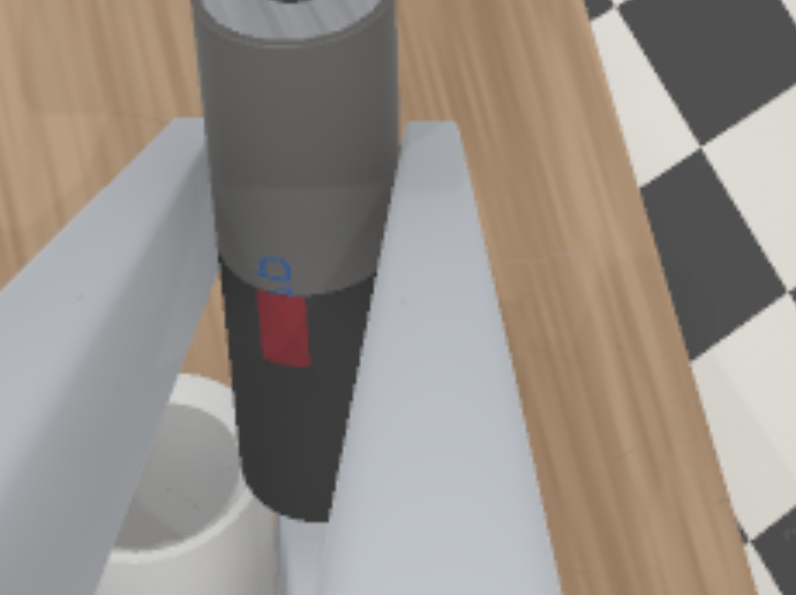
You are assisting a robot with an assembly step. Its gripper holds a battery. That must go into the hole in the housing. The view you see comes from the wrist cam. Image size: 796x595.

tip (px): x=325, y=451
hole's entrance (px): x=151, y=461
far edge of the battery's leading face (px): x=314, y=386
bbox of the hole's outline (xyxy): [62, 392, 238, 537]
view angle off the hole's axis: 41°
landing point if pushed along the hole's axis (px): x=325, y=452
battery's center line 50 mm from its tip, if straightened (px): x=303, y=137
